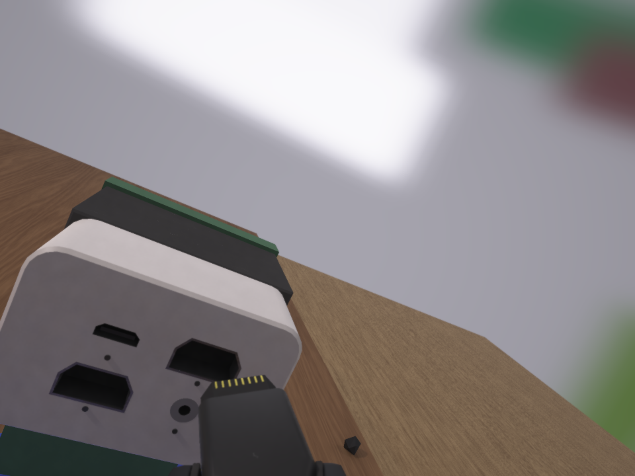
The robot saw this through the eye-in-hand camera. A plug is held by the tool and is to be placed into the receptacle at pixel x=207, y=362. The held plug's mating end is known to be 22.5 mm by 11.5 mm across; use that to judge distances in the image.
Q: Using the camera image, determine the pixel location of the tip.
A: [238, 395]
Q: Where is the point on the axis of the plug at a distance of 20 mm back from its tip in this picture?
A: [248, 437]
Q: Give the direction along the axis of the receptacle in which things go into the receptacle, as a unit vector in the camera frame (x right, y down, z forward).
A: [-0.23, -0.25, 0.94]
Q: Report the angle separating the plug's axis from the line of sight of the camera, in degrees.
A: 33 deg
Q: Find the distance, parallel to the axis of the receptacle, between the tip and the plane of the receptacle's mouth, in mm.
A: 26 mm
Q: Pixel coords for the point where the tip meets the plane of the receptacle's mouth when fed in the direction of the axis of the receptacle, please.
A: [234, 353]
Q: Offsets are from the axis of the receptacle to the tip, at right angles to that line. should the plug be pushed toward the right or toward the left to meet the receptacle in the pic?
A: toward the left
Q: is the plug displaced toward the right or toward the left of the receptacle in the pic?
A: toward the right
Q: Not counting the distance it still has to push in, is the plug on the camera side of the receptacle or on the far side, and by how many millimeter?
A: On the camera side, 2 mm.
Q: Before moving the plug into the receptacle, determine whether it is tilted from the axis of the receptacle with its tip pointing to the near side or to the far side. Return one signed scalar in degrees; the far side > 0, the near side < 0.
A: 1
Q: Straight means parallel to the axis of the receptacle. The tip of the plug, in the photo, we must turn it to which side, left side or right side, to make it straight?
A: right
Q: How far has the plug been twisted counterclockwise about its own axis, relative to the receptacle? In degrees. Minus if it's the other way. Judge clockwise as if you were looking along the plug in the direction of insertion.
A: 25
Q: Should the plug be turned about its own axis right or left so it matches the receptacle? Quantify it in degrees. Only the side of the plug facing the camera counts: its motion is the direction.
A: Right, 25 deg
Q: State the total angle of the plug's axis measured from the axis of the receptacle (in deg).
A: 4 deg
